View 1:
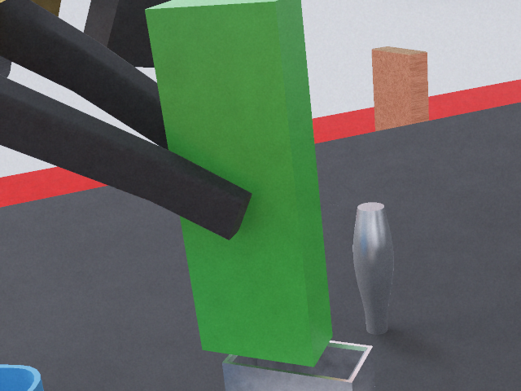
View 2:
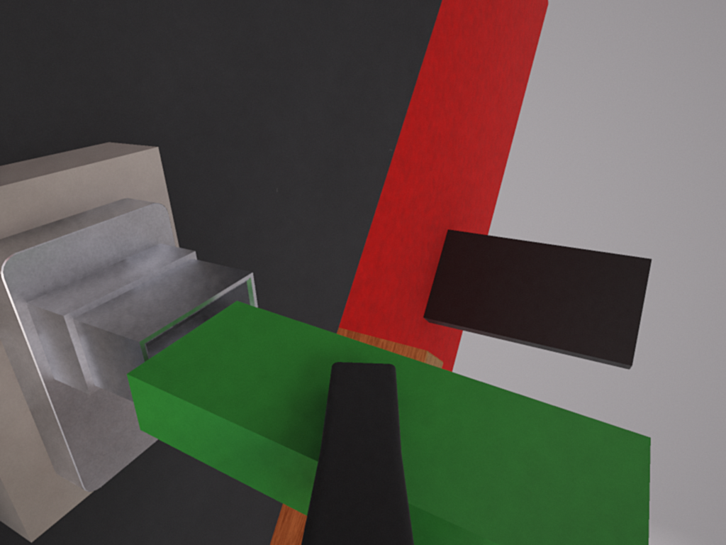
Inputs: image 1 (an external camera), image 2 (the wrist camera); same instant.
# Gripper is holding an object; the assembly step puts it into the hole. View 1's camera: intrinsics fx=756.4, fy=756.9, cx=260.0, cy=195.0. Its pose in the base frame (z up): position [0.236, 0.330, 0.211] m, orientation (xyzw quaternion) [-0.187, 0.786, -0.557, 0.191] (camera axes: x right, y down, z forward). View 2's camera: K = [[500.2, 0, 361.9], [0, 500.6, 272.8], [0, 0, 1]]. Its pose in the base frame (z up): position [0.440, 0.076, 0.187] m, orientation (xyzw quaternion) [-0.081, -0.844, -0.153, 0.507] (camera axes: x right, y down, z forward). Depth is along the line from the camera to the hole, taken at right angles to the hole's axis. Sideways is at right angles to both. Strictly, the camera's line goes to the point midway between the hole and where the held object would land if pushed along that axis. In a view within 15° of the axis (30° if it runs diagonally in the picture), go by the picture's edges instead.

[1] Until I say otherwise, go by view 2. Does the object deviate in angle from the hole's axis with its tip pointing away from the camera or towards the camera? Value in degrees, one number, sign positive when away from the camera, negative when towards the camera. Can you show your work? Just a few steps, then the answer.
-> Tip at (192, 360)
50 mm back along its center line: (353, 426)
If it were straight, that would be at (352, 415)
The difference has a component of 4.3 px away from the camera
At about 1.69 px/mm, that's 4.3 / 1.69 = 2.5 mm
Its tail end leans asin(2.5 / 50) = 3° that way, so its tip points towards the camera
So: -3
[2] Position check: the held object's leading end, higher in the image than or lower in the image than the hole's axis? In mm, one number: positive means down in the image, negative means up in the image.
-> 7.6
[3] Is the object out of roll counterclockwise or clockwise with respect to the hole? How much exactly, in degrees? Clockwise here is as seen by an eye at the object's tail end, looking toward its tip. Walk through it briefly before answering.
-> Across its tip, its midline runs from (133, 402) to (239, 325)
Matched to the hole, that would run from (133, 402) to (239, 325)
So it's rolled about 0°
So: 0°
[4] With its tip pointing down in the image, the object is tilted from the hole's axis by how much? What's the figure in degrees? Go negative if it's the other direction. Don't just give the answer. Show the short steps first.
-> Tip at (192, 360)
50 mm back along its center line: (353, 426)
If it were straight, that would be at (352, 415)
The difference has a component of 10.2 px down in the image
At about 4.51 px/mm, that's 10.2 / 4.51 = 2.3 mm
Its tail end leans asin(2.3 / 50) = 3° that way, so its tip points up in the image
So: -3
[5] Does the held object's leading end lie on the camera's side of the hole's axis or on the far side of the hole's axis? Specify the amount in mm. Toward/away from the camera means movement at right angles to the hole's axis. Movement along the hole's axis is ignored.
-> Camera's side, 6.6 mm
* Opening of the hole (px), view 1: (297, 354)
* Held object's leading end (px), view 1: (267, 343)
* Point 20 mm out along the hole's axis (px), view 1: (292, 297)
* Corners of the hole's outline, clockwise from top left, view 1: (254, 333), (364, 348), (347, 377), (231, 360)
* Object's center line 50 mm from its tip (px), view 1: (248, 201)
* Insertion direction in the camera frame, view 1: [0.09, 0.95, 0.31]
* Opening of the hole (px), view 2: (209, 336)
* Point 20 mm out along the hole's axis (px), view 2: (264, 353)
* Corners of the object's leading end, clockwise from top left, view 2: (126, 373), (237, 300), (242, 349), (140, 429)
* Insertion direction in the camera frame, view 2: [-0.88, -0.18, 0.44]
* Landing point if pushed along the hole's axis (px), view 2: (184, 357)
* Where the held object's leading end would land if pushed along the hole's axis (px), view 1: (268, 351)
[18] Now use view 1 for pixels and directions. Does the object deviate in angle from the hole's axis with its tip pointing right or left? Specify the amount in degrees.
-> Right, 1°
